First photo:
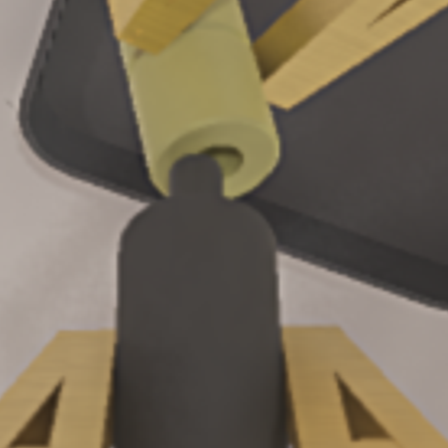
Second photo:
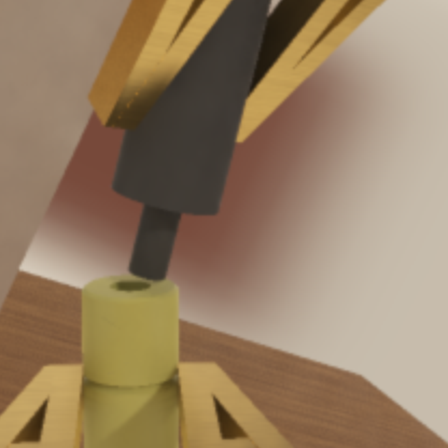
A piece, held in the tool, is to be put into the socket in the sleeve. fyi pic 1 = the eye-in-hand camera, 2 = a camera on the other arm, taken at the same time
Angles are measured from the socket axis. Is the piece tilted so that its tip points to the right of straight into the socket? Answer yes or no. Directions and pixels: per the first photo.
yes

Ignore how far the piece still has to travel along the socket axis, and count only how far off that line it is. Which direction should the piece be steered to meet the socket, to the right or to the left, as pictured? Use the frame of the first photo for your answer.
It should be steered to the right.

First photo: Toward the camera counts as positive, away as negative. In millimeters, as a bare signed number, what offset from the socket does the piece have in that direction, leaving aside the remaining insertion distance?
1

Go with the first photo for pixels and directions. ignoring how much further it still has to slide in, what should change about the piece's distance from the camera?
make it farther

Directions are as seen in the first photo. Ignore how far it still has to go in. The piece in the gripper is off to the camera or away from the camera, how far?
To the camera, 1 mm.

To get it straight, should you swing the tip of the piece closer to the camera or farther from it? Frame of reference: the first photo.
closer
